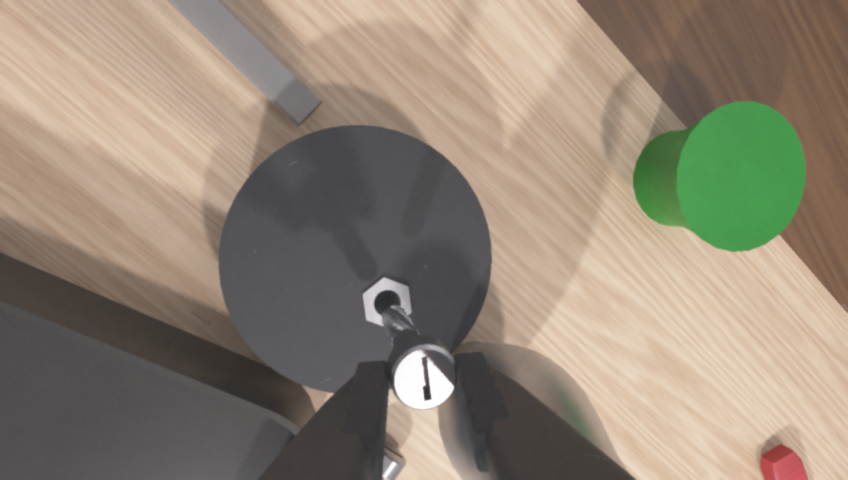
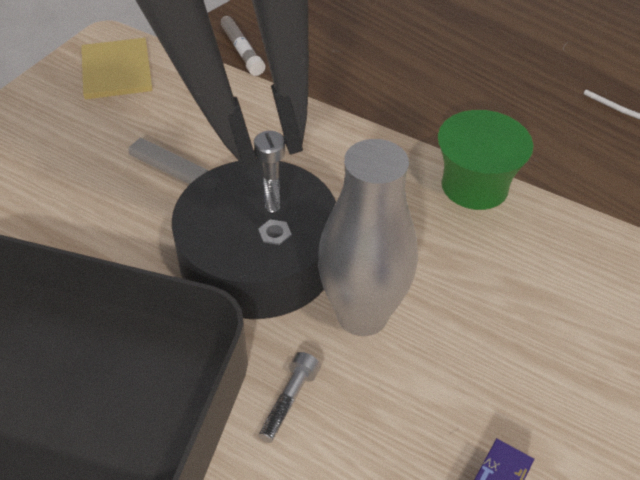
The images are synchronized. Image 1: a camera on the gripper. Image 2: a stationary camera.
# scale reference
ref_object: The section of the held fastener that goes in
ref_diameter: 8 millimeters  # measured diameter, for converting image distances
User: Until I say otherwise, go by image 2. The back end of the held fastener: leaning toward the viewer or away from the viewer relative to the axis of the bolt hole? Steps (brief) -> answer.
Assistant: If it were straight, the held fastener would be seen about 43° from end-on
It's seen about 41° from end-on
Its back end leans 43 - 41 = 2° toward the viewer, so its tip points away from the viewer
Answer: Toward
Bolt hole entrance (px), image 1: [387, 303]
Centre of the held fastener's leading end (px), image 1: [394, 317]
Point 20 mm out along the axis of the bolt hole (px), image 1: [396, 317]
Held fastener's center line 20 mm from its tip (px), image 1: [404, 338]
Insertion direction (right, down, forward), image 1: [-0.20, -0.10, 0.97]
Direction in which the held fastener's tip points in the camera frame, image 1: [-0.20, -0.14, 0.97]
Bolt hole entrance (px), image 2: [274, 231]
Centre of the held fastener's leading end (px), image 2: [272, 206]
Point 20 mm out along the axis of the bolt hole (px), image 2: [273, 206]
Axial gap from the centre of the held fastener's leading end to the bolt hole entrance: 19.7 mm
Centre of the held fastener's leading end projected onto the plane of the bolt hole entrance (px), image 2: [273, 231]
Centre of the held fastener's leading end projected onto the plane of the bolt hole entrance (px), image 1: [385, 303]
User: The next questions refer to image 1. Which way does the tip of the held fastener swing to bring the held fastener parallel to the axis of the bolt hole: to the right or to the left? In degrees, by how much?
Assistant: 0 degrees
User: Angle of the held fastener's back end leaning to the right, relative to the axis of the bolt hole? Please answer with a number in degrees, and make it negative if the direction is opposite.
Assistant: 0
